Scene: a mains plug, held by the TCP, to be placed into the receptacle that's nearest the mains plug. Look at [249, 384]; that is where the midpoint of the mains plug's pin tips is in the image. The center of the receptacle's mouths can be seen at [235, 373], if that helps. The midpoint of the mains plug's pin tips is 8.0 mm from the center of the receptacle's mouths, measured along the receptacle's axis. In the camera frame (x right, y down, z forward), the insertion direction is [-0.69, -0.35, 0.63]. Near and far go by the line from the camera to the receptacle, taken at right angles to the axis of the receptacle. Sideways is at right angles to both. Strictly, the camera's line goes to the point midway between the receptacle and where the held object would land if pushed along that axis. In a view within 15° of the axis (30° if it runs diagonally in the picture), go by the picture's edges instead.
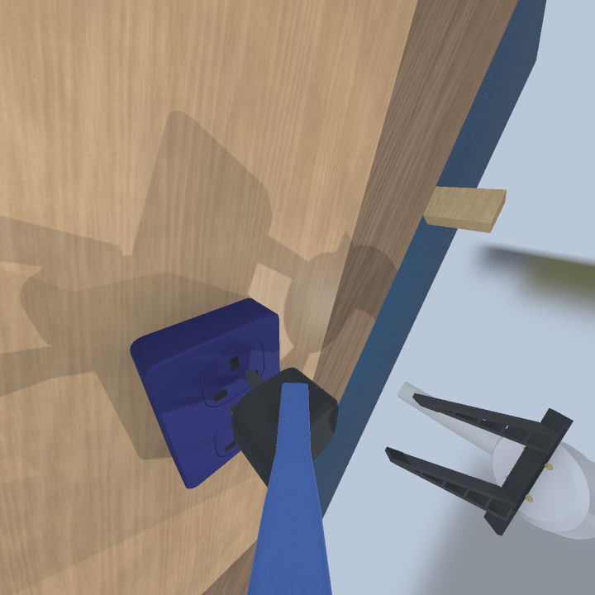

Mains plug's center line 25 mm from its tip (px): [277, 412]
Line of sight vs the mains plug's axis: 54°
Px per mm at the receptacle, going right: 1.9
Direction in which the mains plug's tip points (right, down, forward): [-0.69, -0.35, 0.63]
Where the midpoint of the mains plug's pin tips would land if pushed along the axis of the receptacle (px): [241, 376]
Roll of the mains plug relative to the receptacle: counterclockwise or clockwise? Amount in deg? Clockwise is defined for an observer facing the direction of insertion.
0°
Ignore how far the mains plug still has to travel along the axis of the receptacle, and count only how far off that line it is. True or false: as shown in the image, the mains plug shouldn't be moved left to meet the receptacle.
False
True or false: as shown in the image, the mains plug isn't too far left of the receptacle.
True
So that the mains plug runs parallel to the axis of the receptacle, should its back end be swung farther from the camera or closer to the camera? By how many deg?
0°
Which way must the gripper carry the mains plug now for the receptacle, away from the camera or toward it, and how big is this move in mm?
Toward the camera, 5.8 mm.
